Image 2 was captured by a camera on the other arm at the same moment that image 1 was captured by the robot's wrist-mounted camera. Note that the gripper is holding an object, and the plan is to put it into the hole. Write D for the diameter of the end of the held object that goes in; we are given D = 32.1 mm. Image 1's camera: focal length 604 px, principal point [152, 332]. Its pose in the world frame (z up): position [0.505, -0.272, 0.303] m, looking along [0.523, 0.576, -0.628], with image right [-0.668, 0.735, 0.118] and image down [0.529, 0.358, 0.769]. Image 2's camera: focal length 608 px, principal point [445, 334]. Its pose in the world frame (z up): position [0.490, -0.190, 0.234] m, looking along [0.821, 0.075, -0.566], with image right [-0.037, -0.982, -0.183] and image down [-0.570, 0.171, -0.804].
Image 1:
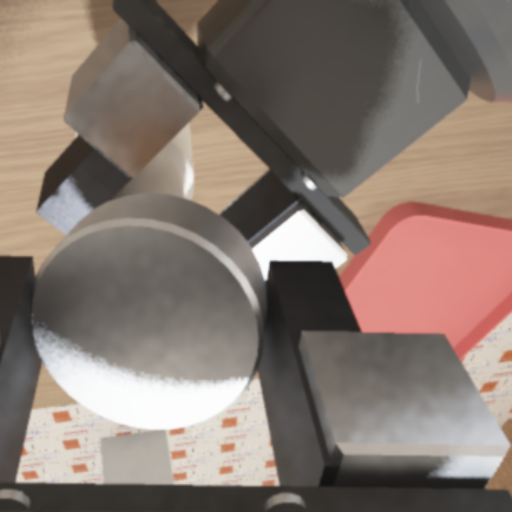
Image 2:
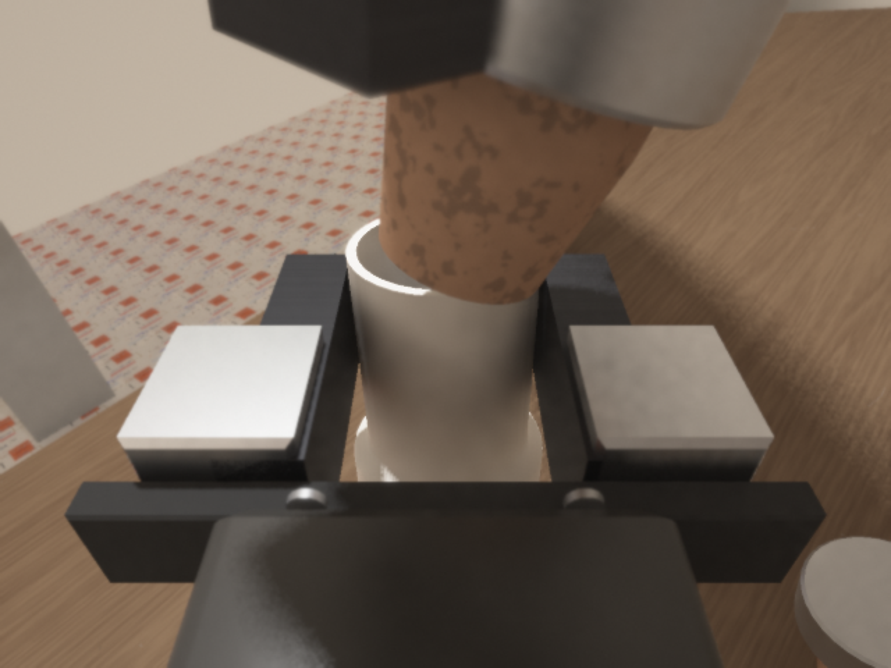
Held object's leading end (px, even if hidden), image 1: [180, 247]
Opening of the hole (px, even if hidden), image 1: [124, 279]
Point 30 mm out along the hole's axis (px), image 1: [120, 356]
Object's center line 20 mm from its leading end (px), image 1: [165, 280]
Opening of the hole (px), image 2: [444, 245]
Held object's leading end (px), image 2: [460, 253]
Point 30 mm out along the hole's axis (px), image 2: [440, 73]
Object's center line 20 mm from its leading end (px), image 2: [510, 118]
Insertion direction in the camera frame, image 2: [0.02, 0.82, 0.57]
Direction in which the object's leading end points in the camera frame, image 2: [-0.29, 0.76, 0.58]
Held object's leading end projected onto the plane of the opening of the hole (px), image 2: [461, 315]
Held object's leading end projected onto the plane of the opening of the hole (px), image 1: [179, 222]
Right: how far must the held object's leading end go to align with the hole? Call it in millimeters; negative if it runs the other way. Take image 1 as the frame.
-15
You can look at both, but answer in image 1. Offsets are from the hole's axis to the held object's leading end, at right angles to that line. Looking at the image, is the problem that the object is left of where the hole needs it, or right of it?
It's right of it.
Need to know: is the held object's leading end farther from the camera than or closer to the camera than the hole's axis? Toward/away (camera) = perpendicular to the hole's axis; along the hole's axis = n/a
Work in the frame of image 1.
Closer
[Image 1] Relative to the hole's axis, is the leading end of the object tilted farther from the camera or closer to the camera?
Farther
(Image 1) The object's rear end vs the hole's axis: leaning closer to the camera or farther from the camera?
Closer
